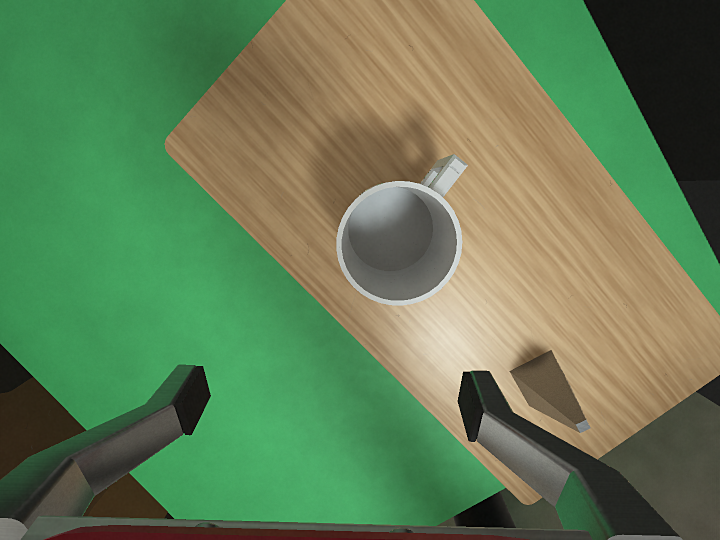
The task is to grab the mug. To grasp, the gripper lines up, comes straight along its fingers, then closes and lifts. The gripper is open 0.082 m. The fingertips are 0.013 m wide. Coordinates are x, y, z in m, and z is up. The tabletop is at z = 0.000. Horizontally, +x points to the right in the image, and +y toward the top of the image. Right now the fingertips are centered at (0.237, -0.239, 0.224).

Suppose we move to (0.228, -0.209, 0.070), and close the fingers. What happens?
It's held firmly, and lifts cleanly.
